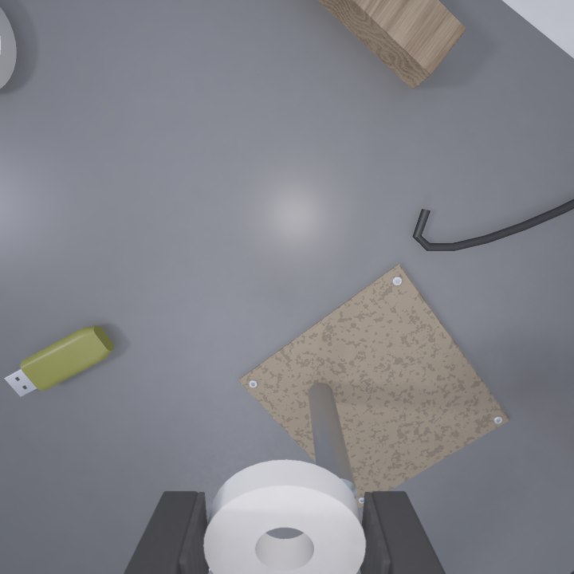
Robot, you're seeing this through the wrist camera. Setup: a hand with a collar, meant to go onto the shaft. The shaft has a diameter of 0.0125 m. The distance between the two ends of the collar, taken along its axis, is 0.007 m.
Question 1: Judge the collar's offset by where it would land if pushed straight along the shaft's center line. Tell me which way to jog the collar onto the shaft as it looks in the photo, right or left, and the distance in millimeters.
Right, 16 millimeters
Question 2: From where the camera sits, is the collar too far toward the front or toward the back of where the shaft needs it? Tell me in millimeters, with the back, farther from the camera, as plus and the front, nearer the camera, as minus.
-18 mm
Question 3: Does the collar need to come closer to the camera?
No.
